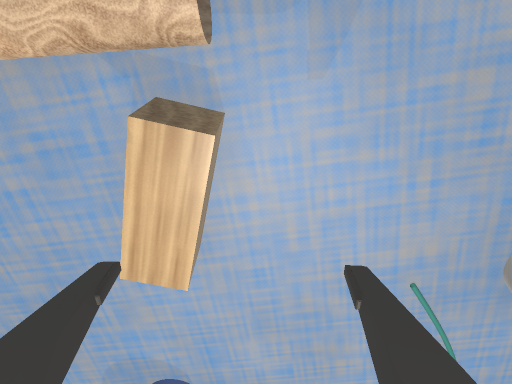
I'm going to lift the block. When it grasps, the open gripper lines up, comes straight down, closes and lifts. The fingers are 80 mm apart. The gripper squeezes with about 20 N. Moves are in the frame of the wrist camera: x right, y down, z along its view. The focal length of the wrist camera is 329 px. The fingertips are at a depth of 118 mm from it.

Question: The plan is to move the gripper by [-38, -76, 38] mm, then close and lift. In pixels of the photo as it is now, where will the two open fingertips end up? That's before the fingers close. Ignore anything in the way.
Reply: [72, 86] and [241, 87]

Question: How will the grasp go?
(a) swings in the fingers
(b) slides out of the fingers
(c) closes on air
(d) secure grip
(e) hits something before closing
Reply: c
